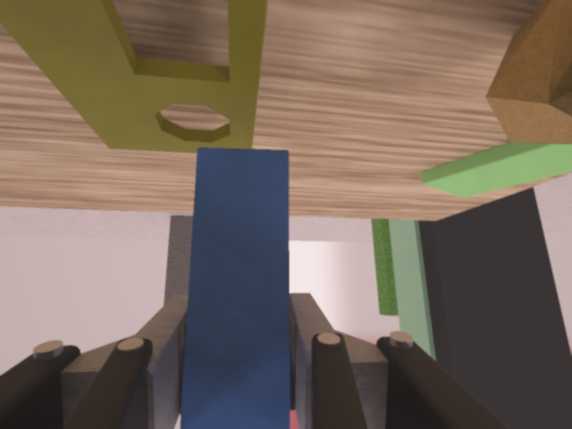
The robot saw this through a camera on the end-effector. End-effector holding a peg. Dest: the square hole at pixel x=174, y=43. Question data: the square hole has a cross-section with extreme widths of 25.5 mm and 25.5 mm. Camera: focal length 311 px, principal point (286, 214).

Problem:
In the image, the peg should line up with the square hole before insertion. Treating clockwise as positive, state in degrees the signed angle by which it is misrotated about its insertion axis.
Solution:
-5°
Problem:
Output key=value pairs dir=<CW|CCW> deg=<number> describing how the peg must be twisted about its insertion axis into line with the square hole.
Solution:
dir=CW deg=5
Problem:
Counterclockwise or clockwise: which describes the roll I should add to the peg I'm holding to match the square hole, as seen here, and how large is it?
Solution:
Clockwise, 5°.
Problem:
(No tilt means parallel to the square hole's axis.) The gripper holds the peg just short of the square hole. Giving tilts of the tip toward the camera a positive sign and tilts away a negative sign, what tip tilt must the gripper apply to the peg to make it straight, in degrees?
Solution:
-2°
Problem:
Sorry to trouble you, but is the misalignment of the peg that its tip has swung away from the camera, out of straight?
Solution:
No
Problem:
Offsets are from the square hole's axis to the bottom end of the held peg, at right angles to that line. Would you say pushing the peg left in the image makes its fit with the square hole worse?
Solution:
No
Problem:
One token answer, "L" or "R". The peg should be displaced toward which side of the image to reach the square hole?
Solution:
L
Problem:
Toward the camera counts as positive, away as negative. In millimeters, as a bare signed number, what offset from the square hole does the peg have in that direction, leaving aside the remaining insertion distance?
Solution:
-26.0
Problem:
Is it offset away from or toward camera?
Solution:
Away
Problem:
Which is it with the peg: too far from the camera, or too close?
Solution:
Too far from the camera, 26.0 mm.
